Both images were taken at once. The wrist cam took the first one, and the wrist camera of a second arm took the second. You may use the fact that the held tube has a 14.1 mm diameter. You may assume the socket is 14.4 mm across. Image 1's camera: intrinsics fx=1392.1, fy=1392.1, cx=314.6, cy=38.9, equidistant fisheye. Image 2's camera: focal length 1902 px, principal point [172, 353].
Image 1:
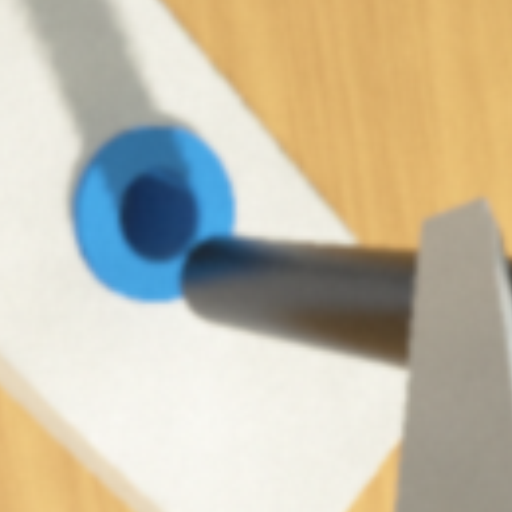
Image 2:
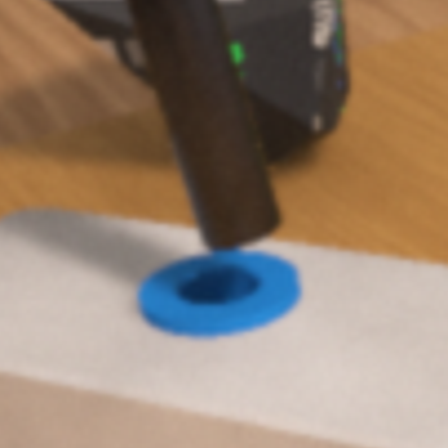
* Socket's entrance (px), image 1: [160, 215]
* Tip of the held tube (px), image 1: [222, 279]
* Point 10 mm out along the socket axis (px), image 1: [192, 219]
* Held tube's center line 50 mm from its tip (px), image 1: [384, 305]
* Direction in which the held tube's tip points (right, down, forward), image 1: [-0.44, 0.09, 0.89]
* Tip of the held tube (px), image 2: [242, 230]
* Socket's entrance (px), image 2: [218, 284]
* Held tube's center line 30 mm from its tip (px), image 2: [191, 63]
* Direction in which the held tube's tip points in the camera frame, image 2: [0.29, 0.86, 0.43]
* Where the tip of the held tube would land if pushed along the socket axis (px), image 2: [250, 301]
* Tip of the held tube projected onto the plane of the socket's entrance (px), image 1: [179, 270]

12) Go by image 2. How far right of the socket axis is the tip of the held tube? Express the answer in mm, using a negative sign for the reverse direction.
+5.1

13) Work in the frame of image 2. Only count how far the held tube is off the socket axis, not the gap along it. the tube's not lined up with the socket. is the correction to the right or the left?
to the left

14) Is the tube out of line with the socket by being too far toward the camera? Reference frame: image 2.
Yes

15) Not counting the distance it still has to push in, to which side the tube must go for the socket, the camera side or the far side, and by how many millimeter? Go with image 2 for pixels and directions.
To the far side, 8.2 mm.

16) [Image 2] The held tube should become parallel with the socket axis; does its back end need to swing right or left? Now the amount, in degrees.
Right, 9°

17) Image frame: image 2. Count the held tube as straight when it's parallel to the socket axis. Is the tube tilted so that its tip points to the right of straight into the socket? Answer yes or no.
yes

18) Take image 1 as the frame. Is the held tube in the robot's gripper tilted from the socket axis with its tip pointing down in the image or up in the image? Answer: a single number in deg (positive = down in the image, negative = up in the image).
+1

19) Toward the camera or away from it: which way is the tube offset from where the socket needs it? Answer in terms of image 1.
Away

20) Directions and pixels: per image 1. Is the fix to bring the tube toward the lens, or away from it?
Toward the lens, 5.2 mm.
